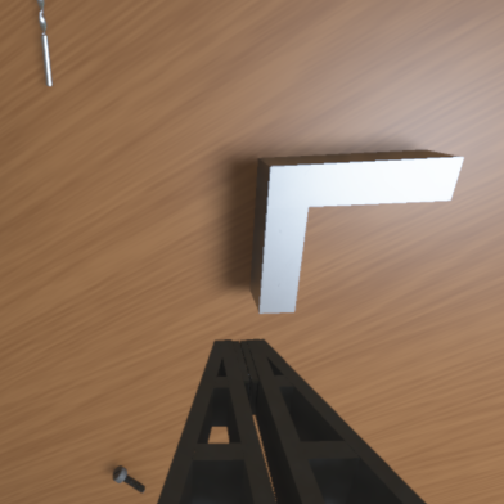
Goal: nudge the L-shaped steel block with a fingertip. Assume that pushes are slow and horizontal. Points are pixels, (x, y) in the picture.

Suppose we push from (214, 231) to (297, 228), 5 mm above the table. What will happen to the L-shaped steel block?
It slides, and turns counterclockwise by about 15° (seen from above).
